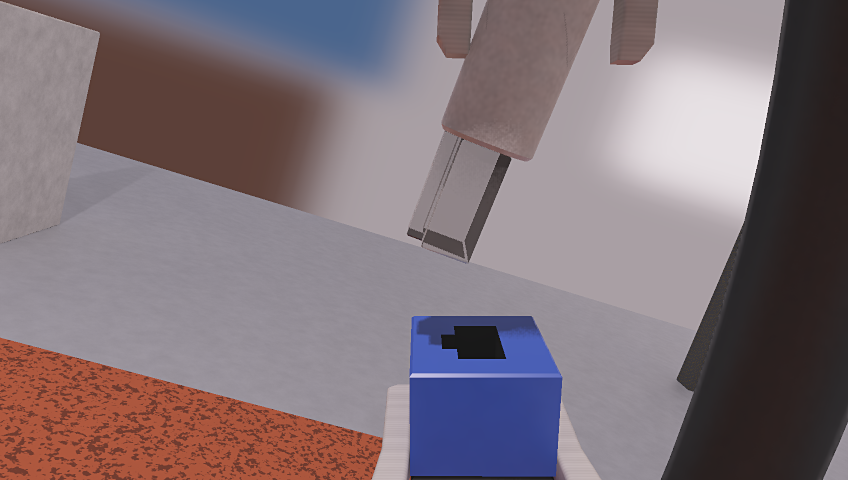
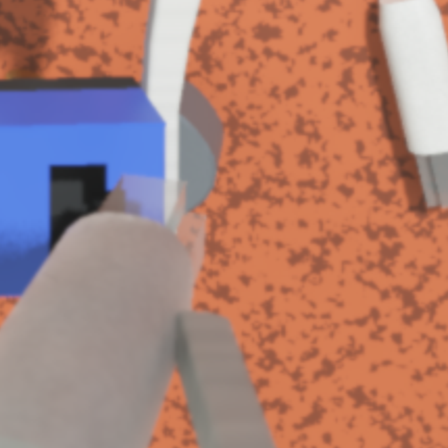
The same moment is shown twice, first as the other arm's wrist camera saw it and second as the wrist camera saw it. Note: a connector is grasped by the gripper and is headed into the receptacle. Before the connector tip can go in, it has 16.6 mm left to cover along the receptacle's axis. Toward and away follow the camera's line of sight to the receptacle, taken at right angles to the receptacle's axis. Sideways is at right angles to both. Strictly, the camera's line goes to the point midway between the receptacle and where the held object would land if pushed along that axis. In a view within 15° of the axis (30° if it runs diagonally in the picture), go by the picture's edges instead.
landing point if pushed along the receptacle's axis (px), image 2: [125, 177]
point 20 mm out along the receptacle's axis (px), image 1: [481, 214]
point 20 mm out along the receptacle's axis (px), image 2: [103, 280]
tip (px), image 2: [152, 229]
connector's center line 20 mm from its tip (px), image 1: [498, 107]
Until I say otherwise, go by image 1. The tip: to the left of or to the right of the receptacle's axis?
left
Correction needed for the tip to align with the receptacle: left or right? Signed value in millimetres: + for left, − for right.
-5.3
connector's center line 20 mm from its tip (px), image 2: [113, 305]
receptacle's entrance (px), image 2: [78, 212]
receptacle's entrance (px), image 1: [478, 341]
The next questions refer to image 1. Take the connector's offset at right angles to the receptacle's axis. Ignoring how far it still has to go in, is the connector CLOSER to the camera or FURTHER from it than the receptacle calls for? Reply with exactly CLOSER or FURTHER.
CLOSER
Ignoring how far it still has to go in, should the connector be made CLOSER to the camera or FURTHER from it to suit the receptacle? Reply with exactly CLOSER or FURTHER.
FURTHER
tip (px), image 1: [443, 244]
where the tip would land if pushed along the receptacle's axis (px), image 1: [442, 353]
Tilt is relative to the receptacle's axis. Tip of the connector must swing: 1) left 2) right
2
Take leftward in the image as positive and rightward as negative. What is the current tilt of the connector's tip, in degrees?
21°
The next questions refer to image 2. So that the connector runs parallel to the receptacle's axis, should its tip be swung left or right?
left
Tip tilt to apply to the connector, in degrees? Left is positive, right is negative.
+19°
